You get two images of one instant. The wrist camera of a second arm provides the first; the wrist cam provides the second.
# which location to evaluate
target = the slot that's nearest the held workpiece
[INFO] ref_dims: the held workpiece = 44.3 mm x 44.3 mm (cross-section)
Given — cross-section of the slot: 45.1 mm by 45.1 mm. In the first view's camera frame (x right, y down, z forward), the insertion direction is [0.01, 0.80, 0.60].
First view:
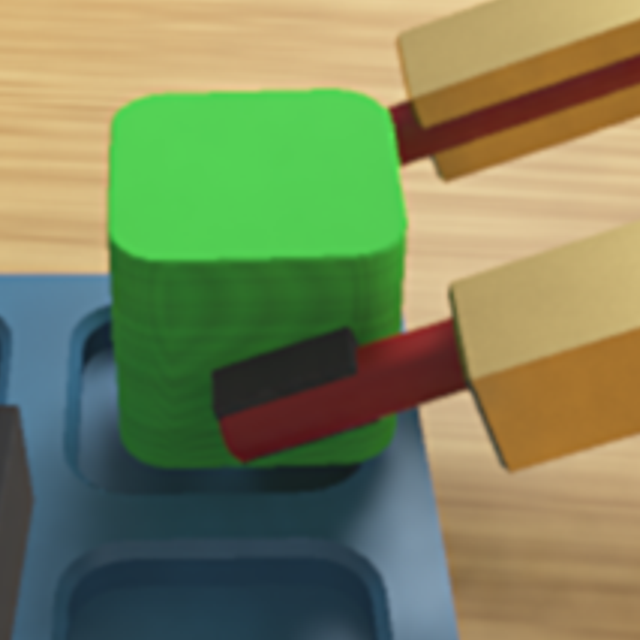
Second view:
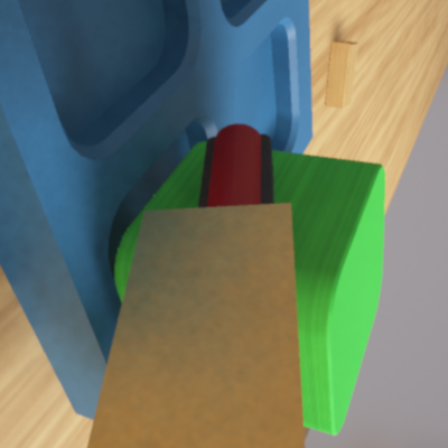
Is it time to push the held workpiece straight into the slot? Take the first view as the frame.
Not yet. Move the held workpiece 7 mm left. Then slide it straight in.
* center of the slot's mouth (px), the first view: (213, 390)
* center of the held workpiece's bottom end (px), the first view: (254, 373)
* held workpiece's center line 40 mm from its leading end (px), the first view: (253, 176)
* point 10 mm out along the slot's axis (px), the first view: (213, 343)
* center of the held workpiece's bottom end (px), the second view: (182, 260)
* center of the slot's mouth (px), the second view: (181, 238)
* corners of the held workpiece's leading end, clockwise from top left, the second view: (206, 129), (232, 263), (156, 395), (104, 256)
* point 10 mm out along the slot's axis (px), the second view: (219, 247)
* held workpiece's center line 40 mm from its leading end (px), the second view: (354, 296)
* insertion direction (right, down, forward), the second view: [-0.92, -0.18, 0.34]
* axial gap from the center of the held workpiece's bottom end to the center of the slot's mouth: 4 mm
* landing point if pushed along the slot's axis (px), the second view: (167, 257)
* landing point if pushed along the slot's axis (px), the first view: (254, 390)

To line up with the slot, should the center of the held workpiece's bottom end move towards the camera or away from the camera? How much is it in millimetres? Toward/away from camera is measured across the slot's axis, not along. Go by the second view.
away, 5 mm

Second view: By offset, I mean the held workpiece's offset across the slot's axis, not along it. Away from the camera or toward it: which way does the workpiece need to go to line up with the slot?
away
